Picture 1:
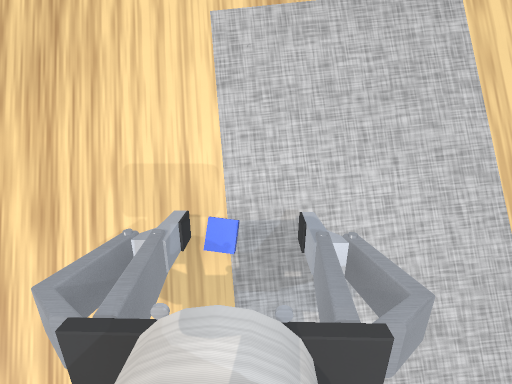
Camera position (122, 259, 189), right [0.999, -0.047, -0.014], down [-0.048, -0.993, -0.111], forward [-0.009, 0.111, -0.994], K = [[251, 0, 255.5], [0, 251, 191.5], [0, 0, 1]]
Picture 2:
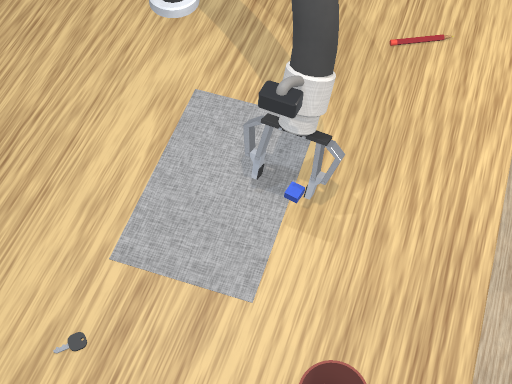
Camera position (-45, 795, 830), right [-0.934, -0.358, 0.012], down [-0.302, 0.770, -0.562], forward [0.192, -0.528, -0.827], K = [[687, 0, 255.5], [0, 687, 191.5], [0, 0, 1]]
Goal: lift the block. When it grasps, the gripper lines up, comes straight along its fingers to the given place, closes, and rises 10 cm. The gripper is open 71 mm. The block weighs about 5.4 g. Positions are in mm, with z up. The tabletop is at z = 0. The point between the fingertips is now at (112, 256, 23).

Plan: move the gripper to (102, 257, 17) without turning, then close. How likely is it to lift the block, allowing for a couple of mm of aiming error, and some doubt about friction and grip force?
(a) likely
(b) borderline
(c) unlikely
b

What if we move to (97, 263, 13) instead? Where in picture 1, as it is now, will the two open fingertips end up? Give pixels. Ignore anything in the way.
(172, 215) and (274, 216)

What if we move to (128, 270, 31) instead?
(212, 201) and (325, 202)
